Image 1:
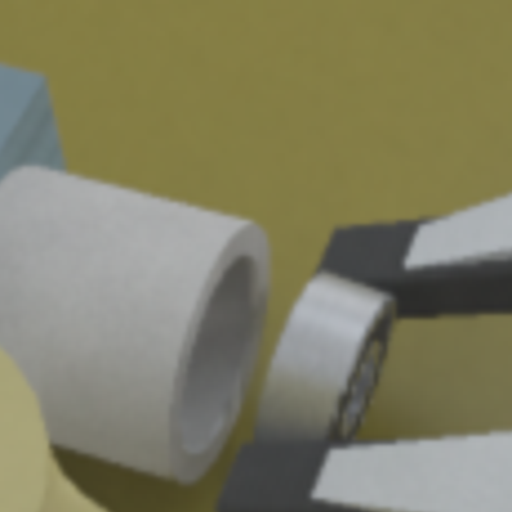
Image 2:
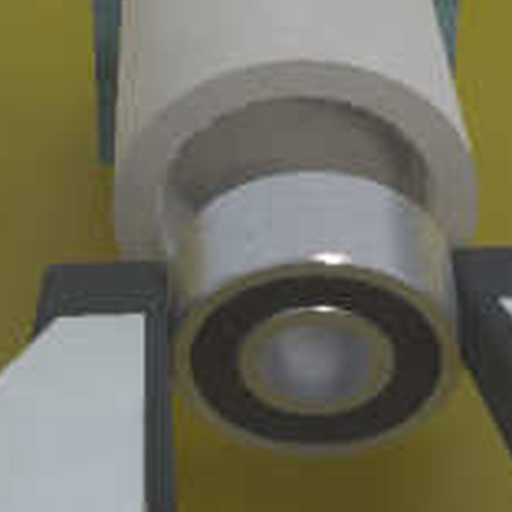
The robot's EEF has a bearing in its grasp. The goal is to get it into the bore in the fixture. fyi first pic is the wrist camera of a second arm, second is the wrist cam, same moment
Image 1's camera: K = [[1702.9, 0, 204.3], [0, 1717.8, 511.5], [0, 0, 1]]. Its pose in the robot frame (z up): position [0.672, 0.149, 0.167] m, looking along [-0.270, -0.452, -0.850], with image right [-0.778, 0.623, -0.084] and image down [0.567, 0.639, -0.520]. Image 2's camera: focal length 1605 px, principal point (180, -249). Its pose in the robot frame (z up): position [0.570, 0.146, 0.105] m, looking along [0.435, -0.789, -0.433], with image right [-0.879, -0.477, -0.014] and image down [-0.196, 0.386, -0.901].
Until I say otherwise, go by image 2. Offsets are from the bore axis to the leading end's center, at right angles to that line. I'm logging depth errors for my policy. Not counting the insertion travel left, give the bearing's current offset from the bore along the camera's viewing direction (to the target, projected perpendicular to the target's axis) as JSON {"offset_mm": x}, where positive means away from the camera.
{"offset_mm": -1.1}
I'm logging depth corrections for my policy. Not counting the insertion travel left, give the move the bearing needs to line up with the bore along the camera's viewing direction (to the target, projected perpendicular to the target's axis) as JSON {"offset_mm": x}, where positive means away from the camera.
{"offset_mm": 1.1}
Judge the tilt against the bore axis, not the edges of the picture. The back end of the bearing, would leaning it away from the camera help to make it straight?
No
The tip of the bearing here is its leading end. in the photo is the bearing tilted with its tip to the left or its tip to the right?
right
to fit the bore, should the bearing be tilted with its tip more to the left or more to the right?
left
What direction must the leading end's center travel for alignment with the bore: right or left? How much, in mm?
left, 0.7 mm
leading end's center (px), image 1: (292, 364)
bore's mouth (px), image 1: (221, 355)
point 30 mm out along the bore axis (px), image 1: (486, 430)
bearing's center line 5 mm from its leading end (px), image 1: (335, 380)
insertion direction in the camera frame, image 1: [-0.92, -0.29, 0.27]
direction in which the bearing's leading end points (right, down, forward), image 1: [-0.91, -0.36, 0.22]
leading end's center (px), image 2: (311, 275)
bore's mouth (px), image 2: (295, 210)
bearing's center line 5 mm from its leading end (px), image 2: (313, 330)
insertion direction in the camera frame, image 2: [-0.01, -0.43, 0.90]
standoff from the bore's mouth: 8.2 mm
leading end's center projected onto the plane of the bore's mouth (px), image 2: (302, 199)
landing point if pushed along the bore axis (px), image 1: (222, 345)
